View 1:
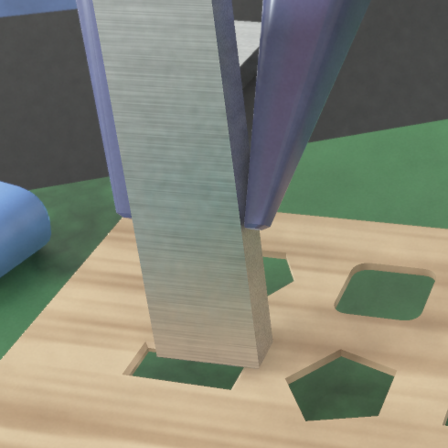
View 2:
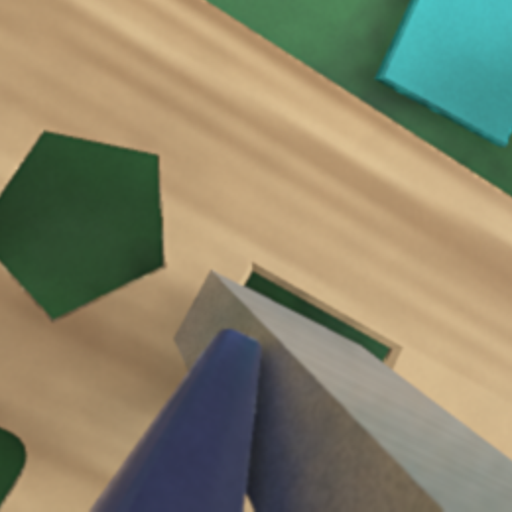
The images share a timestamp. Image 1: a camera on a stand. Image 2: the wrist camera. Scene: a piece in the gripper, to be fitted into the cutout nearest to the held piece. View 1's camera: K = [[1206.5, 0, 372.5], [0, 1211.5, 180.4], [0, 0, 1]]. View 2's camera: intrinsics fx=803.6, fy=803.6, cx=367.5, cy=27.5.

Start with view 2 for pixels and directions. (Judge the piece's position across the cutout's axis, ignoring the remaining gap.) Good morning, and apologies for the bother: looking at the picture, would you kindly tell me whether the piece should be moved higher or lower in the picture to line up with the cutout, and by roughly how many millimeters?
Lower, by 2 mm
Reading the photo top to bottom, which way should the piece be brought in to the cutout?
Toward the bottom
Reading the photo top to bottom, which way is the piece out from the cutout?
Toward the top
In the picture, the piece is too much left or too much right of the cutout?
Too much left
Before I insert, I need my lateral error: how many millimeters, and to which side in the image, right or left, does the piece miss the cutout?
6 mm, left
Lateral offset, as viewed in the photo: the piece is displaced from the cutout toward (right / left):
Left
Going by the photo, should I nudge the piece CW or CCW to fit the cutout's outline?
Nudge it 2° CW.
